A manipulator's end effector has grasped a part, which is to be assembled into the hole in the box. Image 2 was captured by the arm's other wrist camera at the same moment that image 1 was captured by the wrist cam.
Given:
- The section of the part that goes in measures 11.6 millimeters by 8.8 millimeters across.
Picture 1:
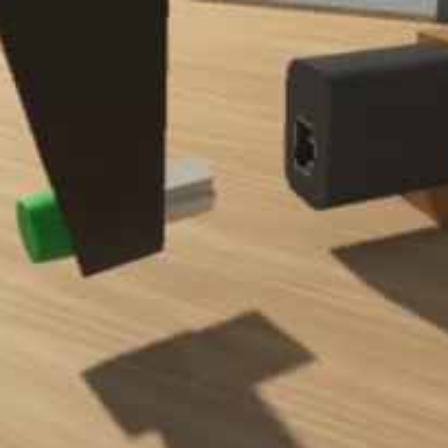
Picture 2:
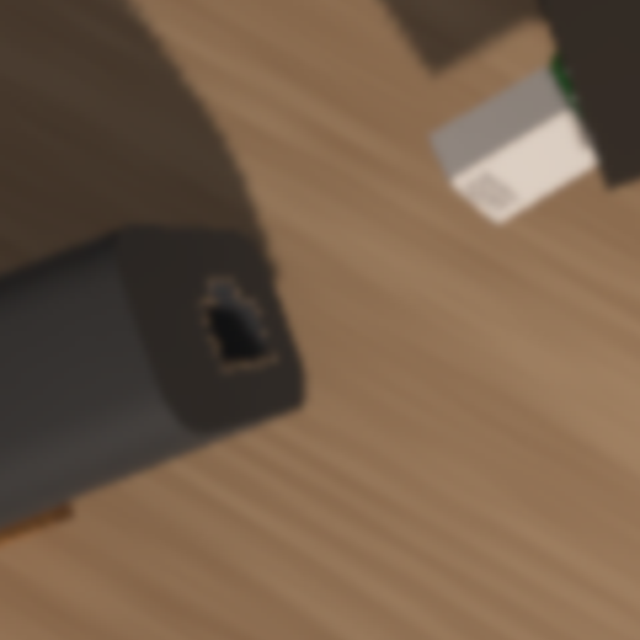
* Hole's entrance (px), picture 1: (302, 146)
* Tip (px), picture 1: (203, 184)
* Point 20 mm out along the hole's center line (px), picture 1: (223, 159)
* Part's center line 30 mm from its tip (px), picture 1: (72, 220)
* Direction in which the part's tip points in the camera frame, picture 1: [0.85, -0.27, 0.45]
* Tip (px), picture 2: (462, 181)
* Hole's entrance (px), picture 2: (238, 332)
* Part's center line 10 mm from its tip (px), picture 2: (541, 134)
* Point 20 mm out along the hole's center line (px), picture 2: (414, 263)
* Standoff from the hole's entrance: 27.4 mm
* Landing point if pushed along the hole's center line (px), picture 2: (226, 273)
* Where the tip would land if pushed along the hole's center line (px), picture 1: (316, 164)
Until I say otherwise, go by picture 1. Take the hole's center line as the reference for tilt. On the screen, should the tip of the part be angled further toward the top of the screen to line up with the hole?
No
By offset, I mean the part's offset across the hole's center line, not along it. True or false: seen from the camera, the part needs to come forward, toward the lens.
False
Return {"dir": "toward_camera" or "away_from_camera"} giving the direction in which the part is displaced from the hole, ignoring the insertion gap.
{"dir": "toward_camera"}
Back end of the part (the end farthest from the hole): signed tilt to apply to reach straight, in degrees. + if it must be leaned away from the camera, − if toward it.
9°
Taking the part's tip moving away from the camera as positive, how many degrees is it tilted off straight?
9°
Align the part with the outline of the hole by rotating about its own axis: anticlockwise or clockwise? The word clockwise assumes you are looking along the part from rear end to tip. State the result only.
Anticlockwise
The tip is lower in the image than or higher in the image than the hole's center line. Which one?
Lower
